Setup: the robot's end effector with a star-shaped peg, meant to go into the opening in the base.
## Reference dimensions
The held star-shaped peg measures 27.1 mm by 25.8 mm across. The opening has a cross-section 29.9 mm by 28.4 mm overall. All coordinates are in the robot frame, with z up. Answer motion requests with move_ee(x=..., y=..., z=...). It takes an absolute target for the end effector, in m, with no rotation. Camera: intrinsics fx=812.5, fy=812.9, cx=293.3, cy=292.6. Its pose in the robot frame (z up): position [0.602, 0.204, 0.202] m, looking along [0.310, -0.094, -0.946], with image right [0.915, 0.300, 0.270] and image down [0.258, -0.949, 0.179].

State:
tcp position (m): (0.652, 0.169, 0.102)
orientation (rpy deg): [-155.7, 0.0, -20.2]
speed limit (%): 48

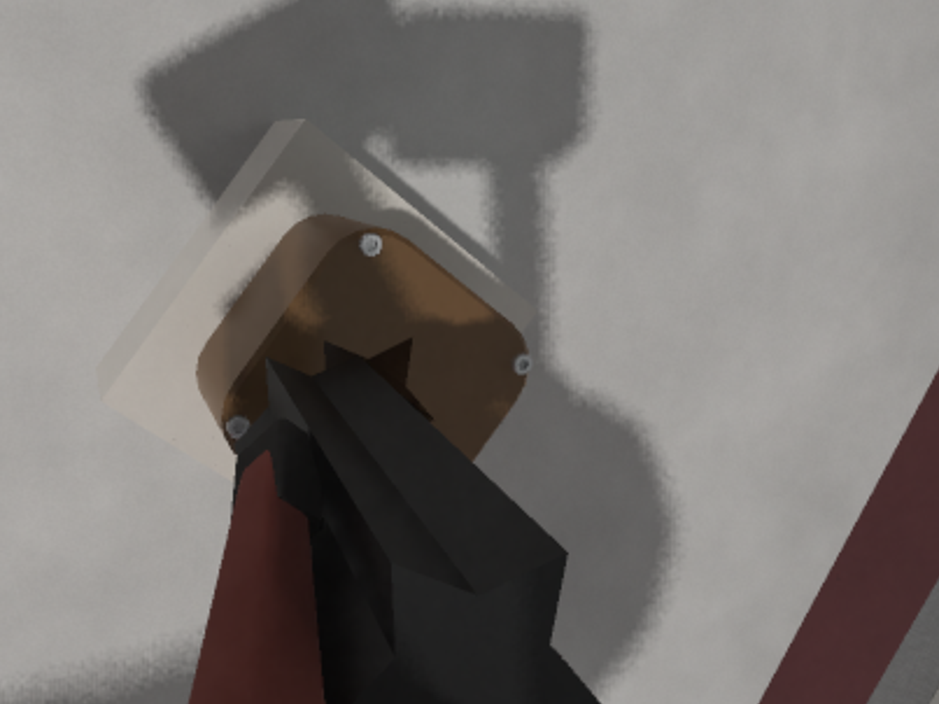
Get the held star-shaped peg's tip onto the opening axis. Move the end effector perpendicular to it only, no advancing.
move_ee(x=0.666, y=0.172, z=0.102)
